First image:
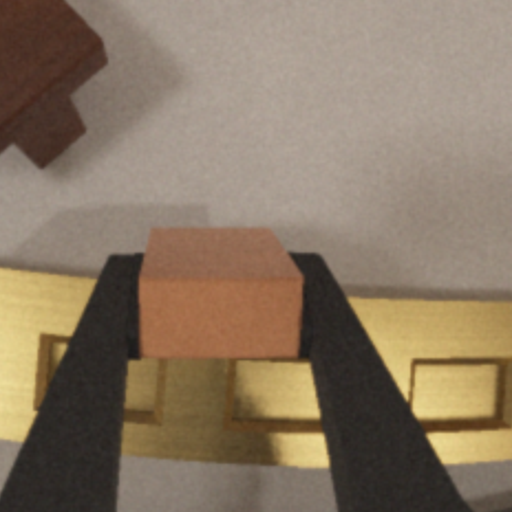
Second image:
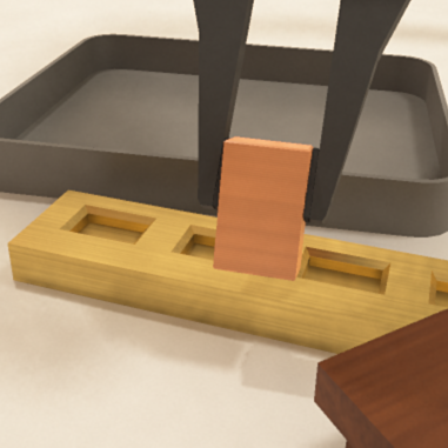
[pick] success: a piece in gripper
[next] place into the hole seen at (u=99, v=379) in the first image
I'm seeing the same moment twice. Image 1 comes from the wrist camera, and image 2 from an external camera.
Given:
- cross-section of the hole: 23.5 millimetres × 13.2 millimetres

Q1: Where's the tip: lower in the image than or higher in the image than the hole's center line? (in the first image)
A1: Higher

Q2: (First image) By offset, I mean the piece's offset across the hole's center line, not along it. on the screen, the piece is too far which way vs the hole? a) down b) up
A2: b

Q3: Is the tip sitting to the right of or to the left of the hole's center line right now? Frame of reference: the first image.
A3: Right

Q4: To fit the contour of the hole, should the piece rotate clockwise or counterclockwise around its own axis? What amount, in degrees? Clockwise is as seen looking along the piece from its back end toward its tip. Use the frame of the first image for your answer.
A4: Clockwise, 5 degrees

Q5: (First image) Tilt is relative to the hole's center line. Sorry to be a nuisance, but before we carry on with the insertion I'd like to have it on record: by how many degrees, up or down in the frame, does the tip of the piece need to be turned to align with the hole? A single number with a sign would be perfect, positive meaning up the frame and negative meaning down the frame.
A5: -19°

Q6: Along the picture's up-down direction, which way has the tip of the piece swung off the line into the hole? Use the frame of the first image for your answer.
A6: Upward

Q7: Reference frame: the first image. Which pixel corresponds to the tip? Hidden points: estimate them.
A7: [210, 257]

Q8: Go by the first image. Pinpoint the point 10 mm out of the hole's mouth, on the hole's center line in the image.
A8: [93, 385]

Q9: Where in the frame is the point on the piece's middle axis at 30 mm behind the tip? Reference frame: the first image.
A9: [219, 309]

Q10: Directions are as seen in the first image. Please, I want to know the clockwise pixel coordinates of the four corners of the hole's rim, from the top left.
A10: [47, 342], [158, 354], [153, 416], [42, 403]

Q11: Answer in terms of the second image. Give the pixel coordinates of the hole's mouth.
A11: [343, 269]

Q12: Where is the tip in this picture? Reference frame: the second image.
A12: [257, 269]

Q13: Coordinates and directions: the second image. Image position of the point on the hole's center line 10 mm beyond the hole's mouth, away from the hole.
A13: [346, 242]

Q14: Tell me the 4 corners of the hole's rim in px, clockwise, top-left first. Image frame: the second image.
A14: [310, 250], [383, 264], [378, 289], [301, 274]

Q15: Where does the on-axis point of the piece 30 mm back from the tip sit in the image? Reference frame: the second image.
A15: [268, 160]

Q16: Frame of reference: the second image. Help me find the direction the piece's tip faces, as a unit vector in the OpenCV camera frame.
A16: [-0.10, 0.99, 0.14]

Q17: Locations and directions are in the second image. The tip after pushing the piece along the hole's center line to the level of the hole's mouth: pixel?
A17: [255, 309]

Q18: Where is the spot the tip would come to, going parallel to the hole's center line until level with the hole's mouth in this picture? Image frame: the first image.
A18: [207, 262]

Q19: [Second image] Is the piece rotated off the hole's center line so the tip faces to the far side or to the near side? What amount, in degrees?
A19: Near side, 19 degrees

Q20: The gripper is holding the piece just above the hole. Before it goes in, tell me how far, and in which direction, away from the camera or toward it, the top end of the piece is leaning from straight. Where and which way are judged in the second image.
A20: 19 degrees, away from the camera

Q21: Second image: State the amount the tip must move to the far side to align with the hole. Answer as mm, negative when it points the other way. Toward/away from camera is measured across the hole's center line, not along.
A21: 23

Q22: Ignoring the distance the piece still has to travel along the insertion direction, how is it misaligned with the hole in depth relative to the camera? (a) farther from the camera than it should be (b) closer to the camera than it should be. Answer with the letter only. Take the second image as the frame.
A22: b
